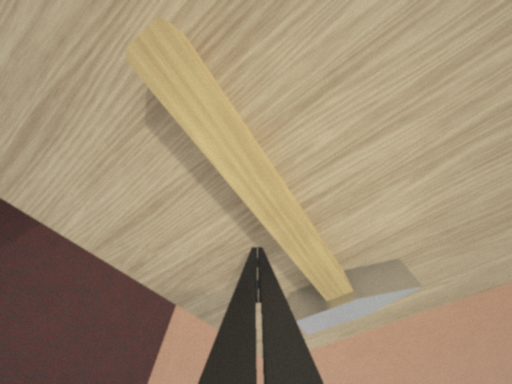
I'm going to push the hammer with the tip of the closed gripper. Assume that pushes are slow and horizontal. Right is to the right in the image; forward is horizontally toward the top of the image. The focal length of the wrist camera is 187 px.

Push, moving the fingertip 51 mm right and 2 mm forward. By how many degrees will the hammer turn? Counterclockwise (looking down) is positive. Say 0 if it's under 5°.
-22

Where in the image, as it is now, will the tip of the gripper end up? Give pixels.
(320, 247)

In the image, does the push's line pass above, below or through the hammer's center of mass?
Above it
